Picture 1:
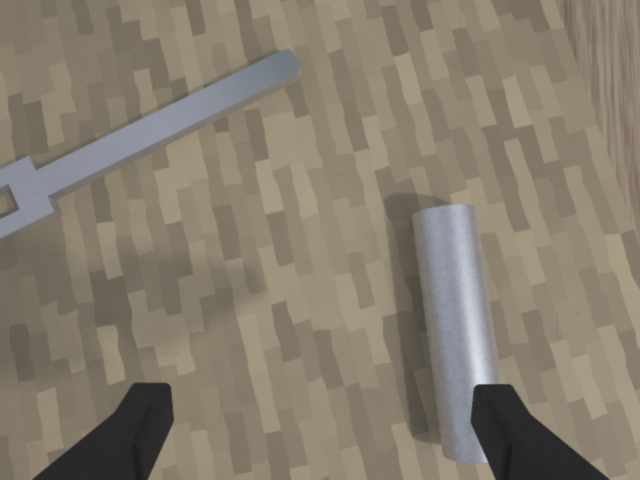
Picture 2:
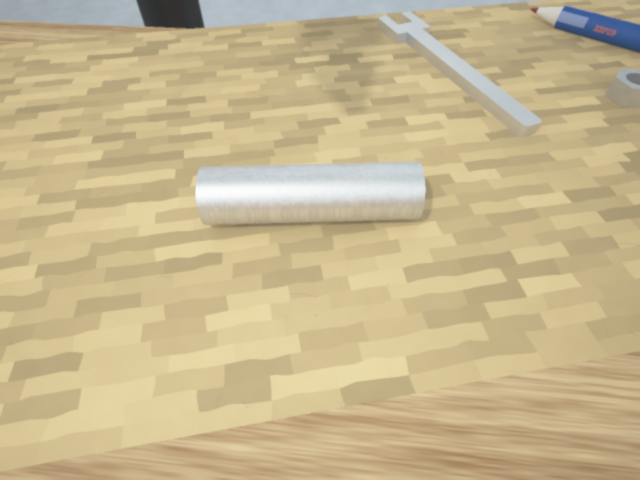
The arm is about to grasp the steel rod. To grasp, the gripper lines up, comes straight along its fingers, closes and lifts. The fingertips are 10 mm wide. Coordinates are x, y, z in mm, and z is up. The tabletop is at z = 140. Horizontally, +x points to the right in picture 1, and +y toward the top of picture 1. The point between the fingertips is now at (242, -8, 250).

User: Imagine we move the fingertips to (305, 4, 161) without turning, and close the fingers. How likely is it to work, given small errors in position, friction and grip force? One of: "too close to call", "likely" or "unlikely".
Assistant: too close to call
